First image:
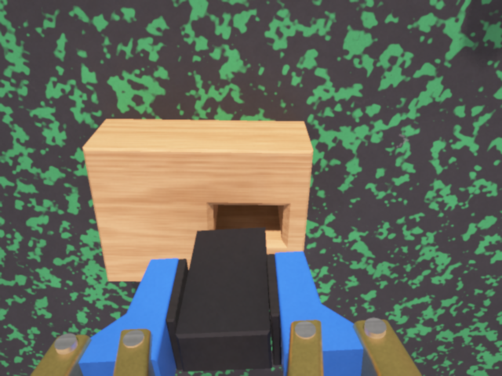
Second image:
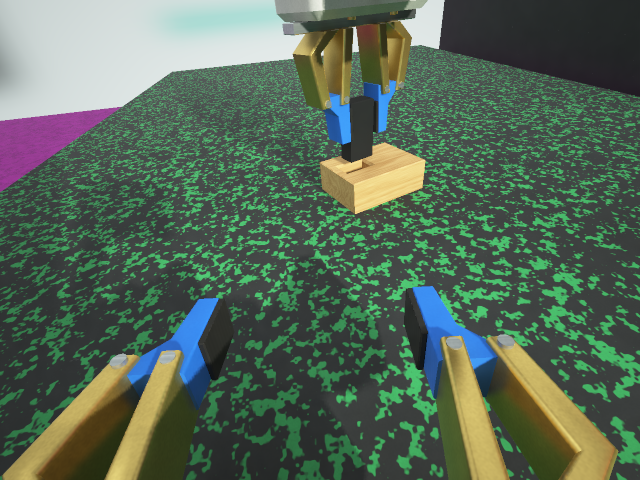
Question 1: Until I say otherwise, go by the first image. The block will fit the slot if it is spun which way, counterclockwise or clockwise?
clockwise
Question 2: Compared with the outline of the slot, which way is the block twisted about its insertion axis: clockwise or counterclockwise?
It's twisted counterclockwise.
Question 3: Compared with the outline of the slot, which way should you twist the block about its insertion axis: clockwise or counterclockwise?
Twist it clockwise.
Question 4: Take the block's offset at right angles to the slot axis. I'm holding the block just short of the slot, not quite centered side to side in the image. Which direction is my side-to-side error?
Leftward.
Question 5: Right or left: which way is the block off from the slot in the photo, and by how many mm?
Left, 5 mm
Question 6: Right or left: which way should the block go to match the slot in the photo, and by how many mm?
Right, 5 mm
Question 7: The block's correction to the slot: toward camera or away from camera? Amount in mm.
Toward camera, 5 mm.
